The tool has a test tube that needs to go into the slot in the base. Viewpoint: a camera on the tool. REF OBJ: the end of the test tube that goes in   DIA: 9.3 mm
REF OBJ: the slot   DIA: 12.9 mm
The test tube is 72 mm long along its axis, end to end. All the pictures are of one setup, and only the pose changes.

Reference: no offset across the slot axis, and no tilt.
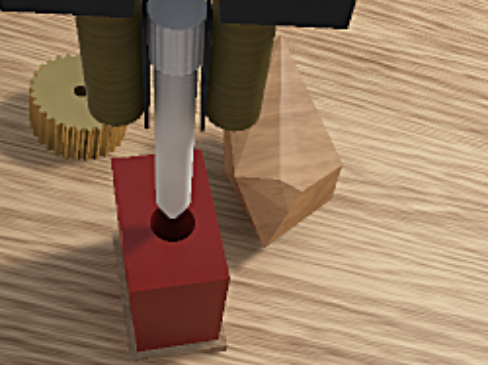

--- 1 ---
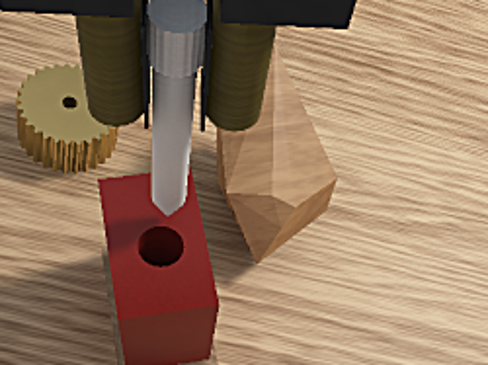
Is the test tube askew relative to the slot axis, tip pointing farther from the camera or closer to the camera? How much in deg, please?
0 deg

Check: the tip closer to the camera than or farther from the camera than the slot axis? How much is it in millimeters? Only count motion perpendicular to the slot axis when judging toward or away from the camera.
farther, 9.5 mm

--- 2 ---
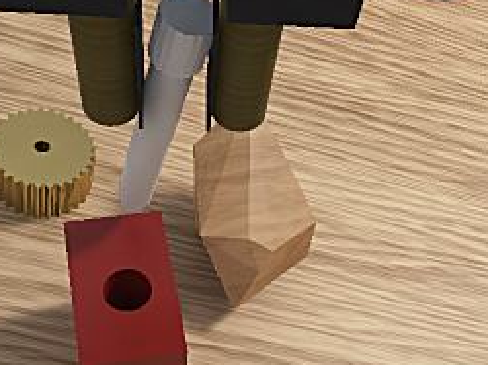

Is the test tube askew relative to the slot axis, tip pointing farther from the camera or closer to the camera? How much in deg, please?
farther, 5 deg

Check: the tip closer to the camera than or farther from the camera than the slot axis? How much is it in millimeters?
farther, 23.7 mm
